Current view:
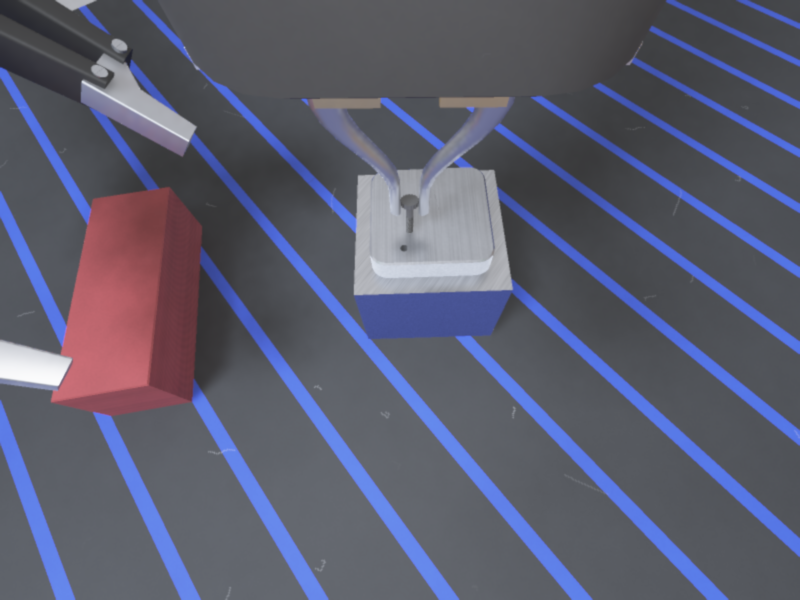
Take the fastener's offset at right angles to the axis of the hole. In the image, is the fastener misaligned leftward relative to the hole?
No

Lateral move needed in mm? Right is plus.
-2.6 mm

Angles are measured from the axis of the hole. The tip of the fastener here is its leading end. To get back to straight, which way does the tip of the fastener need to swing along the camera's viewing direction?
Away from the camera

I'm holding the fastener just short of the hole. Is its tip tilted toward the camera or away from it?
Toward the camera.

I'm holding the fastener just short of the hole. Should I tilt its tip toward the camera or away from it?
Away from the camera.

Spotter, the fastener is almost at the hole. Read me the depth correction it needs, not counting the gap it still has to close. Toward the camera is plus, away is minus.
+7.5 mm

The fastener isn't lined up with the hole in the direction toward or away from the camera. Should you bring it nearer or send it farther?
Nearer

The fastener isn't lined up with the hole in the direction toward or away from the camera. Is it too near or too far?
Too far
